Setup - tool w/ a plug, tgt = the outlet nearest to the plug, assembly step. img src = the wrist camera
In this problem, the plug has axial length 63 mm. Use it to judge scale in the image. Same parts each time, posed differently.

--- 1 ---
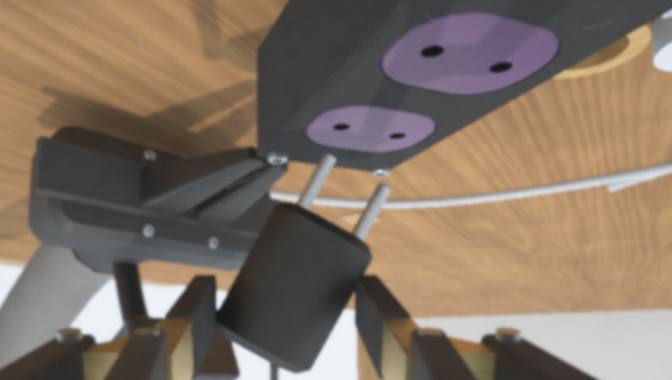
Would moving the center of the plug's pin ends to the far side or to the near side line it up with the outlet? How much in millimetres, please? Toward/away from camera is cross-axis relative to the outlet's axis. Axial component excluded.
near side, 3.4 mm

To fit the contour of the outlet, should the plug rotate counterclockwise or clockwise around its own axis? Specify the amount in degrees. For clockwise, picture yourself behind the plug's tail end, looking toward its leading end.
clockwise, 19°

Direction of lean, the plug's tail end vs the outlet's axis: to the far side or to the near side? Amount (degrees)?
far side, 4°

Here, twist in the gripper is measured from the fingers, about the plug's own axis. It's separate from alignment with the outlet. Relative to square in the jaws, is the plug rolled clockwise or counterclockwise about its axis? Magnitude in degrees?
0°

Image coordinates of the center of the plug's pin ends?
(357, 170)

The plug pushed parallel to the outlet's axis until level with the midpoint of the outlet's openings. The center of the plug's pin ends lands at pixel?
(357, 136)

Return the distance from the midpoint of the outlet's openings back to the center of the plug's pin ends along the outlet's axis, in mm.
10.6 mm

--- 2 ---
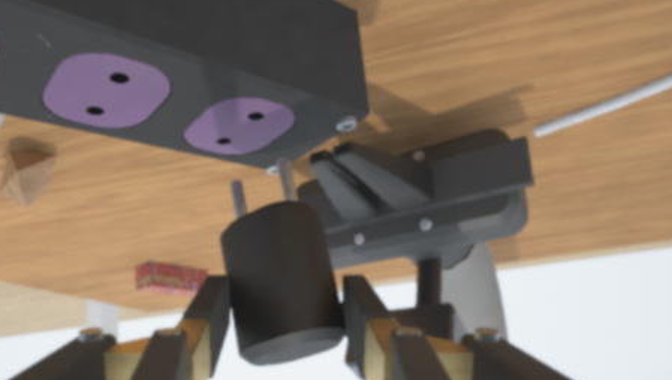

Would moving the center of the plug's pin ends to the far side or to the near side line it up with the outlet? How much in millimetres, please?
near side, 7.4 mm

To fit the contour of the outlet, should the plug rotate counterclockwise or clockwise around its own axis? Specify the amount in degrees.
counterclockwise, 22°

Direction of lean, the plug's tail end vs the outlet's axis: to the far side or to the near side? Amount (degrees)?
near side, 8°

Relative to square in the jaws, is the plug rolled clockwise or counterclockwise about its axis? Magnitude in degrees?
counterclockwise, 32°

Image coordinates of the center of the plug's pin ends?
(258, 170)

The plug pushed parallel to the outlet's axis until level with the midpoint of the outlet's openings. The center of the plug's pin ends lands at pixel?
(255, 138)

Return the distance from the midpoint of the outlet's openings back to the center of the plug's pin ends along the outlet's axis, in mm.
11.5 mm
